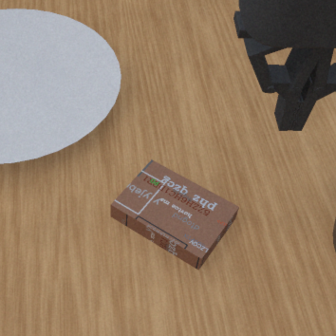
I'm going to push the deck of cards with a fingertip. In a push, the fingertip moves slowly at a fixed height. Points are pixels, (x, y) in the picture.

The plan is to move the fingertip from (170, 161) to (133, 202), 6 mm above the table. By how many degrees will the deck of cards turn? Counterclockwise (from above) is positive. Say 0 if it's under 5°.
43
